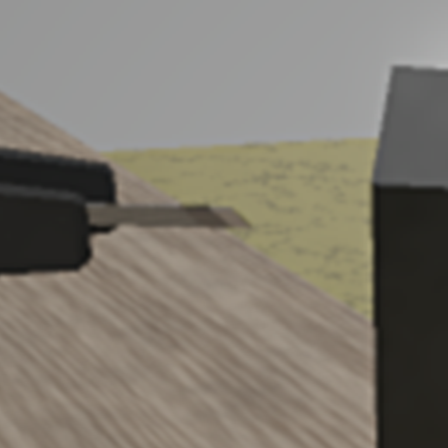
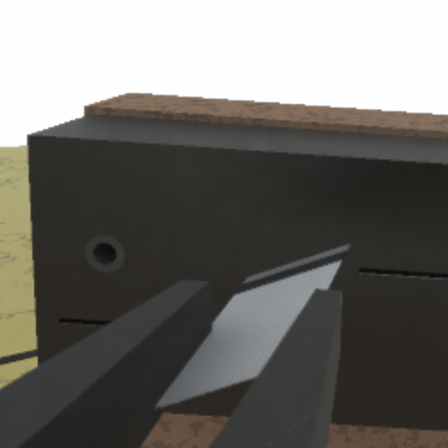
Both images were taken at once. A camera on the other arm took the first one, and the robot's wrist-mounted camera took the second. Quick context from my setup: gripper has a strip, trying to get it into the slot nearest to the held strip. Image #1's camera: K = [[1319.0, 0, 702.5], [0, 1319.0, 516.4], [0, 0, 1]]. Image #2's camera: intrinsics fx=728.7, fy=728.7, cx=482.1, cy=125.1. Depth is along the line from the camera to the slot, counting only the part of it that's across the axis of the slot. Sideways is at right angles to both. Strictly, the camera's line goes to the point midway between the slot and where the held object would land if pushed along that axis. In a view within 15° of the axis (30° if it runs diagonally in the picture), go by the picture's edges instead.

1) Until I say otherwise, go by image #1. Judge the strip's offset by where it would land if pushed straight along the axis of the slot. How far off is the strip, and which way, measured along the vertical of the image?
19.7 mm toward the top
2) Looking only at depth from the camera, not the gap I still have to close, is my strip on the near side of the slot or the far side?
It's on the far side.
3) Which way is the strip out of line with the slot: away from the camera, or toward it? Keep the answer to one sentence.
It is out of line away from the camera.
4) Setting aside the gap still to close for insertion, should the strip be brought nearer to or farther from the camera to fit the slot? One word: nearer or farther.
nearer
